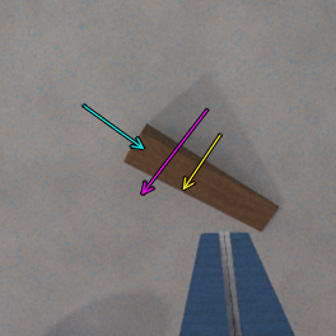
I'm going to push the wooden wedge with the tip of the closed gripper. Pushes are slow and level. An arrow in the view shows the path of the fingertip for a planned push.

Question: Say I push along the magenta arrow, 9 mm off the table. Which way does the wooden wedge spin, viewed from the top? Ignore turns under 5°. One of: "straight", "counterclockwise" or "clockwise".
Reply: counterclockwise
